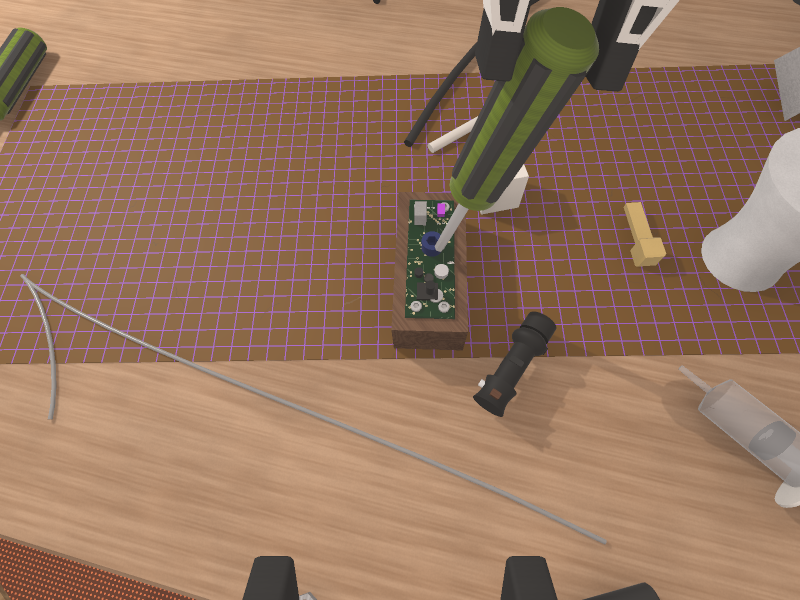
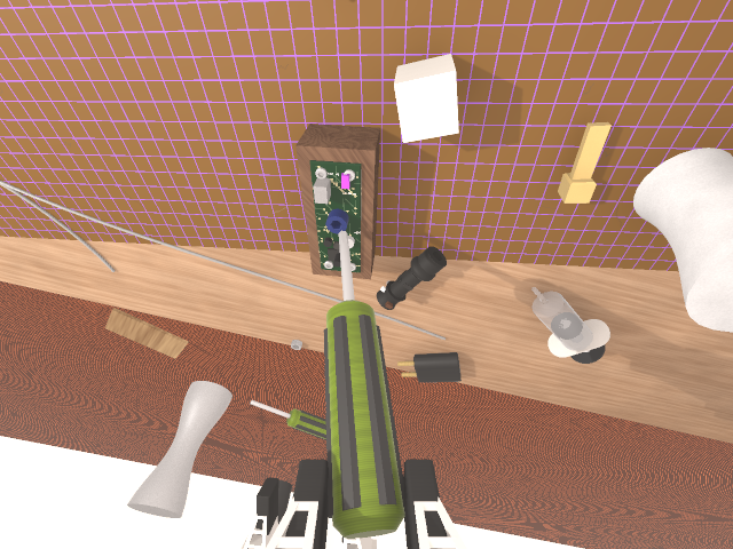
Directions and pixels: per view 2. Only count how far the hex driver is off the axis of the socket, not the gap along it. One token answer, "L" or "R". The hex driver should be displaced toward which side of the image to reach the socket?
L

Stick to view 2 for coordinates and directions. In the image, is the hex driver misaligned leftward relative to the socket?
No

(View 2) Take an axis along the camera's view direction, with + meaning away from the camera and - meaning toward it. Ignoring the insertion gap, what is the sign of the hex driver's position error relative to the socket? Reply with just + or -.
+

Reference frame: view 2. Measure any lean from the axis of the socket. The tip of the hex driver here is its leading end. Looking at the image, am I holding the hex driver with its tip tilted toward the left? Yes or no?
Yes
